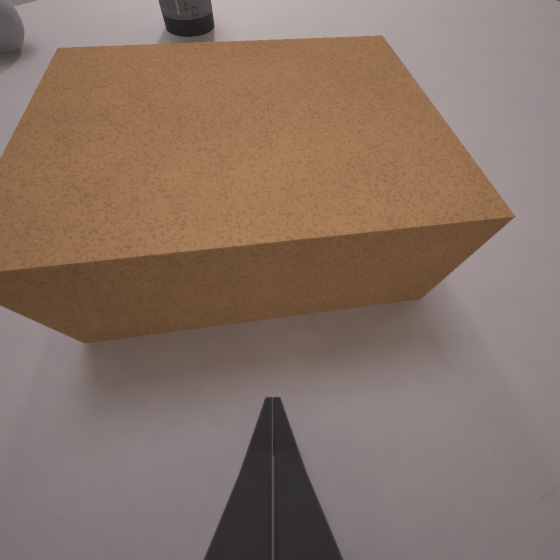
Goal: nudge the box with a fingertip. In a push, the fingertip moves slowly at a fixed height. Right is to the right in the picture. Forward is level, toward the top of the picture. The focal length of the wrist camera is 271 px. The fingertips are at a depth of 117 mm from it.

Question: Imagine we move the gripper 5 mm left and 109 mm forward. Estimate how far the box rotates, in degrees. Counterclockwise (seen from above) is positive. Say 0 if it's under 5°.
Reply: 7

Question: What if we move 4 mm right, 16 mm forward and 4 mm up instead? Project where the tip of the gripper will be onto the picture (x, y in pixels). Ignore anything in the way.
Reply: (281, 362)

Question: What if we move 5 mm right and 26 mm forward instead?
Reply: (284, 344)
